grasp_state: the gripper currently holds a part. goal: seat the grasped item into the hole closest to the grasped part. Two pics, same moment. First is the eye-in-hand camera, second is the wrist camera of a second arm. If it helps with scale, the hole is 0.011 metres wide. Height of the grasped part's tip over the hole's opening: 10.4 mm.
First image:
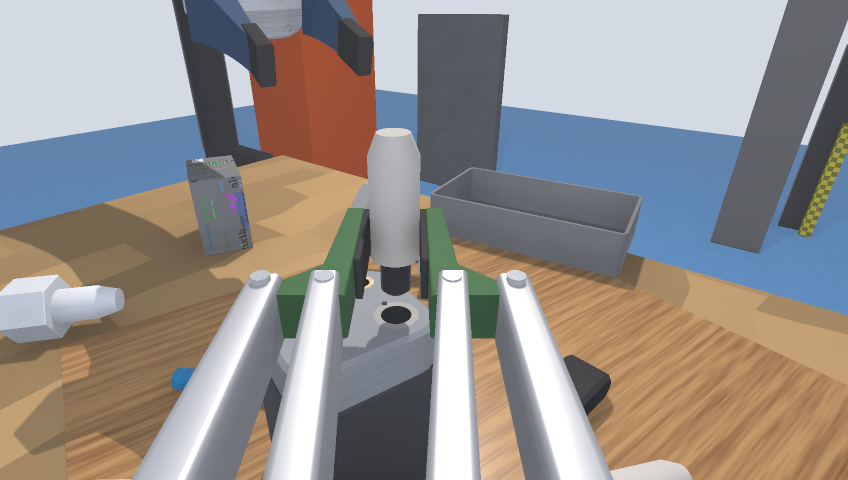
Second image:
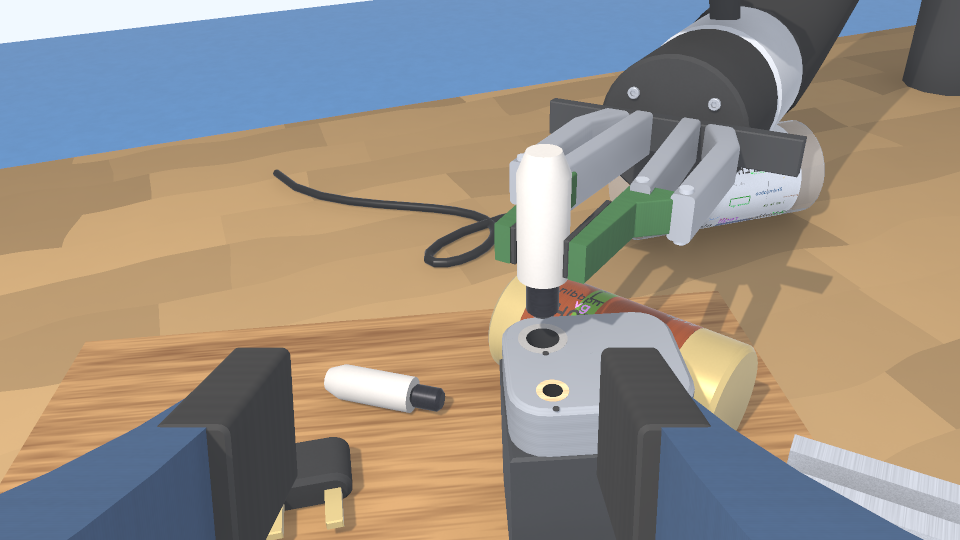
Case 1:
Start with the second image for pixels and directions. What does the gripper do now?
It's lined up and straight, so slide it straight in.
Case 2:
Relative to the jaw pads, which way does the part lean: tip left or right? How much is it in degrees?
0 degrees
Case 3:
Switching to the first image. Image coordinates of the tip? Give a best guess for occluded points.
(396, 290)
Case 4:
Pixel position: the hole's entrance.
(396, 314)
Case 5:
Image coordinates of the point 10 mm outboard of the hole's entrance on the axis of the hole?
(395, 291)
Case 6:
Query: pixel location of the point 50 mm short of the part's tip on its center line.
(393, 150)
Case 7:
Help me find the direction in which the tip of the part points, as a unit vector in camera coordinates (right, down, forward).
[0.00, 0.89, 0.46]
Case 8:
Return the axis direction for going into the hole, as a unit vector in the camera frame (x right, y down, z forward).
[0.00, 0.90, 0.44]
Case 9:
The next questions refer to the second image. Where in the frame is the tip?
(542, 312)
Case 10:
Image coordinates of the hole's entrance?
(542, 338)
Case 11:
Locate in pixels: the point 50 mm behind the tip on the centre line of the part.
(543, 168)
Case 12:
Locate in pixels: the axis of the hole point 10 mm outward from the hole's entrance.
(542, 313)
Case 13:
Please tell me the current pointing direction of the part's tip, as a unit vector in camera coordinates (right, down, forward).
[0.03, 0.86, 0.52]
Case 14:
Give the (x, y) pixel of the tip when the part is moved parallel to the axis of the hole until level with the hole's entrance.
(542, 338)
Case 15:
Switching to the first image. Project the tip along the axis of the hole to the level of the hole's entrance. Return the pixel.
(396, 314)
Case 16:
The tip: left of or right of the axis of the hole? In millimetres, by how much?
right, 0.1 mm
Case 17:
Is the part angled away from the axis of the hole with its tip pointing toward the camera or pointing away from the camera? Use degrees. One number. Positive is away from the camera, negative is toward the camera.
1
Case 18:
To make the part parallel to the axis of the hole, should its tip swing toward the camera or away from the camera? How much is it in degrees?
toward, 1 degree
